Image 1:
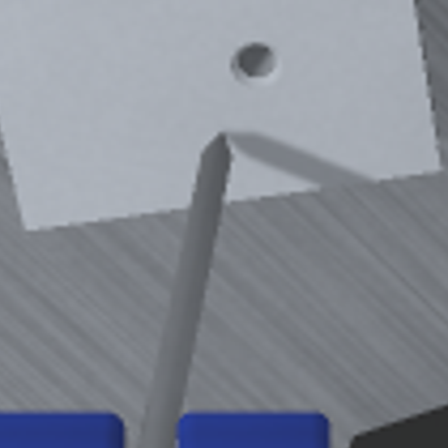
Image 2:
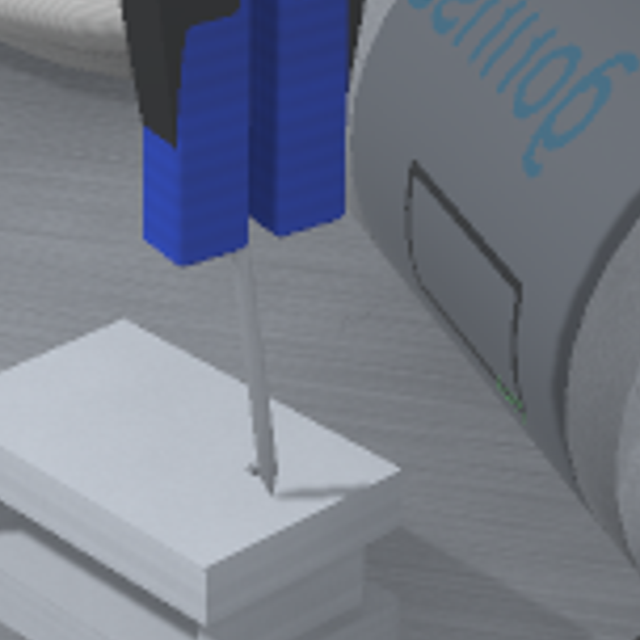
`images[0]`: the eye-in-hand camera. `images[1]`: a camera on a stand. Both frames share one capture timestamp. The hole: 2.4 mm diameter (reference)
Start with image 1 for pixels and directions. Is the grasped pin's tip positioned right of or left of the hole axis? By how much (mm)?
left, 2 mm

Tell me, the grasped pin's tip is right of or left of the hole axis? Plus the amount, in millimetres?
left, 2 mm

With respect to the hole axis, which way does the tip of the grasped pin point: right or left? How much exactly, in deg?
right, 6.0°

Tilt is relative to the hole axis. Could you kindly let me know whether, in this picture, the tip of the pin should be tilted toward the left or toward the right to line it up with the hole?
The tip should be tilted toward the left.

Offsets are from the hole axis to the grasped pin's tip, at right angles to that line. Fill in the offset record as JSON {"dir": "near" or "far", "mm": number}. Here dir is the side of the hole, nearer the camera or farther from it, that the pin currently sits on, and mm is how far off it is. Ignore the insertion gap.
{"dir": "far", "mm": 5}

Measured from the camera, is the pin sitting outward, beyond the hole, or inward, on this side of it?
Outward

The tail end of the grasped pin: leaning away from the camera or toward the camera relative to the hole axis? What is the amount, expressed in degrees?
toward, 2.1°

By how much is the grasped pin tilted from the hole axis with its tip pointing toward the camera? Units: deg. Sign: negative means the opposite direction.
-2.1

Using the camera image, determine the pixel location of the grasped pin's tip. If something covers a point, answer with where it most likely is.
[221, 133]

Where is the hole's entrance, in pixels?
[257, 65]

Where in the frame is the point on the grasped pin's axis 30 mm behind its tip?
[165, 401]

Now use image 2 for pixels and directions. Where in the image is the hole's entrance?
[262, 468]

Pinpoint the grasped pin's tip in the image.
[271, 495]

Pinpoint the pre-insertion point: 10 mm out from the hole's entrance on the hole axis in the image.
[263, 385]

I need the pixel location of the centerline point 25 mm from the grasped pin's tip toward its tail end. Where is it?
[244, 286]

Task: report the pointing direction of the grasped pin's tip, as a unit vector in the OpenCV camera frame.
[0.13, 0.86, 0.50]

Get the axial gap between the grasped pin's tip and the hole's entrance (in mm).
0 mm

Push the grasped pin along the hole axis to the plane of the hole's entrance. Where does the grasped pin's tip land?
[271, 496]

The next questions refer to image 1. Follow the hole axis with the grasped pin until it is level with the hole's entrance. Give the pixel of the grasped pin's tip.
[221, 132]

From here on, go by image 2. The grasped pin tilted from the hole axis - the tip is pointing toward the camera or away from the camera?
away

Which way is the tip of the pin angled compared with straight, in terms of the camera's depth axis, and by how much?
Away from the camera, 1.6°

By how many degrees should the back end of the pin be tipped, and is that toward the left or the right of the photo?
6.2°, toward the right.
